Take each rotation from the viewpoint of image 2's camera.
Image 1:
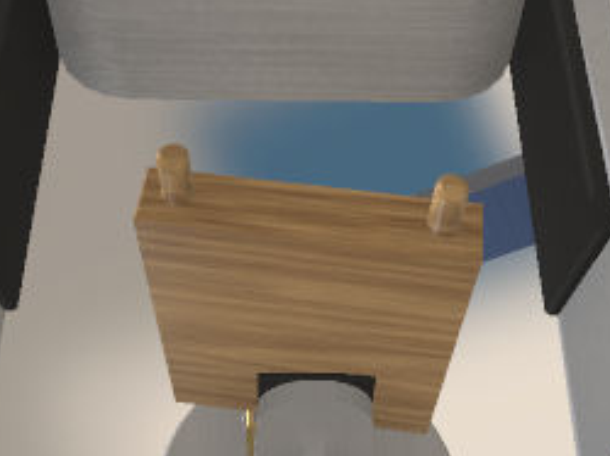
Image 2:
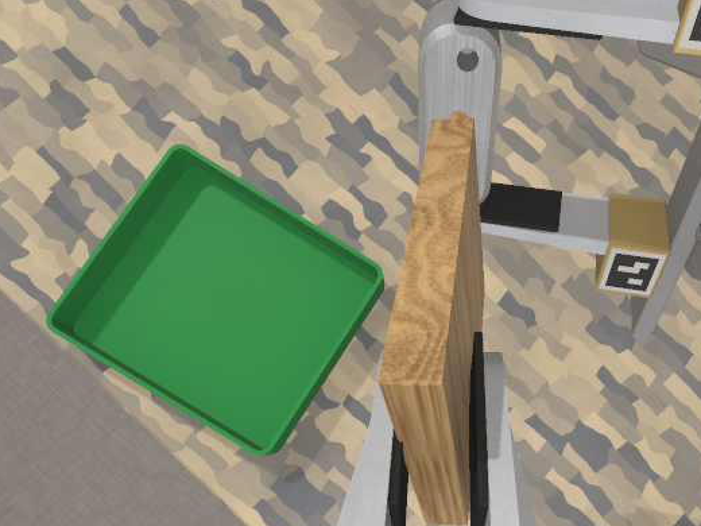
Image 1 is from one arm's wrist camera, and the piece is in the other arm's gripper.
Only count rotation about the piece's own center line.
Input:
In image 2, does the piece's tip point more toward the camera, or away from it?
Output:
away

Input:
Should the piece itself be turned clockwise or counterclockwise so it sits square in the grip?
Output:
clockwise
